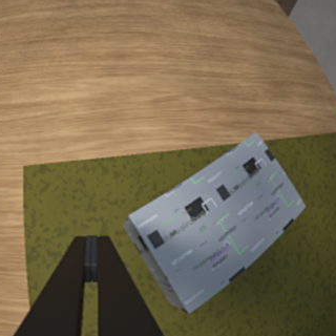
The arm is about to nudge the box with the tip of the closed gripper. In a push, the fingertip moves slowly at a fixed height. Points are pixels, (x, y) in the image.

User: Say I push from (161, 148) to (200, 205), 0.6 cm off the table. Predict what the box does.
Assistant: It slides along with almost no turn.
